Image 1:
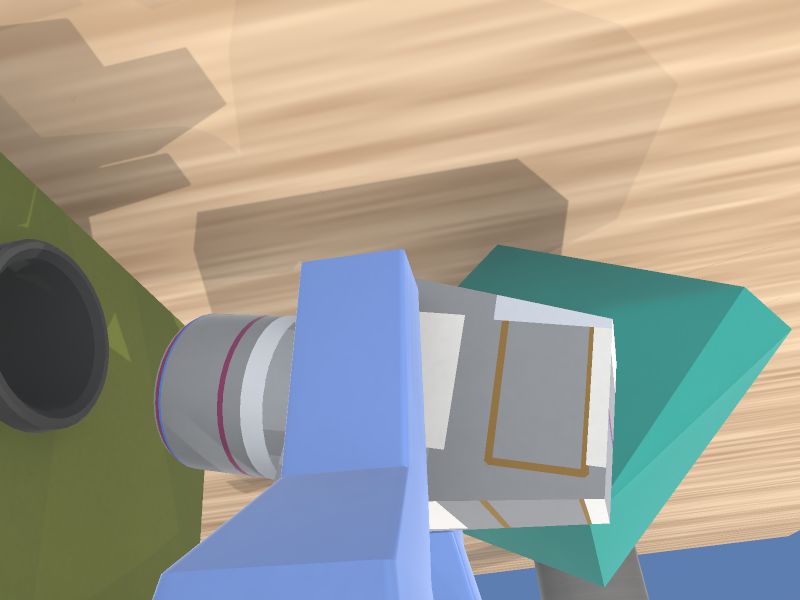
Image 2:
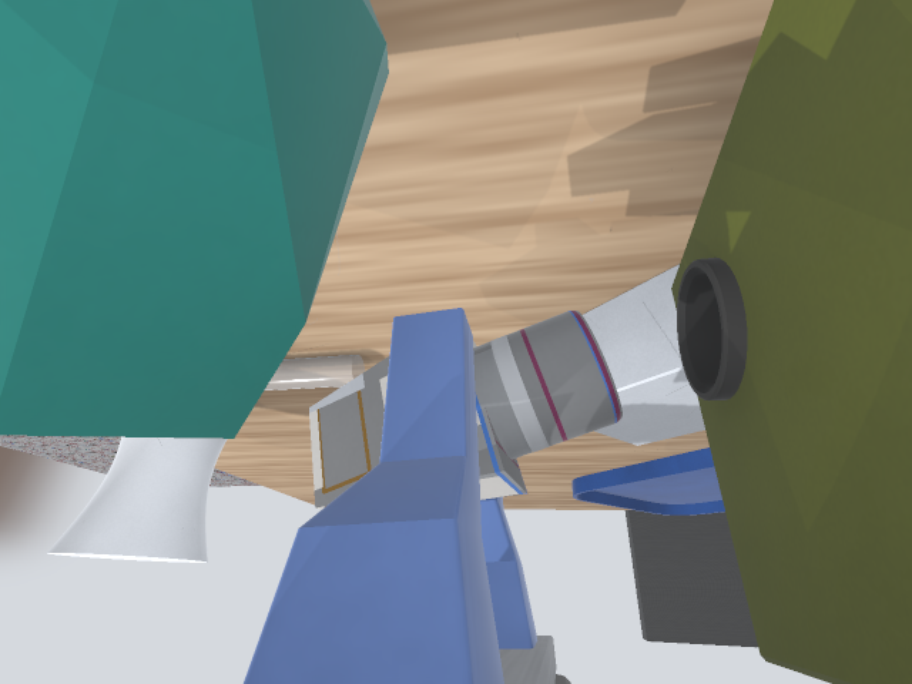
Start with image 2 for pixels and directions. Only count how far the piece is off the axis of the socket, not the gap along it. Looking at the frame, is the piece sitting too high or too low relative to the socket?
Too low
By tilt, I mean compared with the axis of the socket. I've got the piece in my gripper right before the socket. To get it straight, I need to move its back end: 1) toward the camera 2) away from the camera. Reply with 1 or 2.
2
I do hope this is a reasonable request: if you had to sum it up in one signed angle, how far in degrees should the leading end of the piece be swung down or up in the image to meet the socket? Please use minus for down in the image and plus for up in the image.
-18°
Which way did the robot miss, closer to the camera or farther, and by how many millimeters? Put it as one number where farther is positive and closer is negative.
-9.4 mm
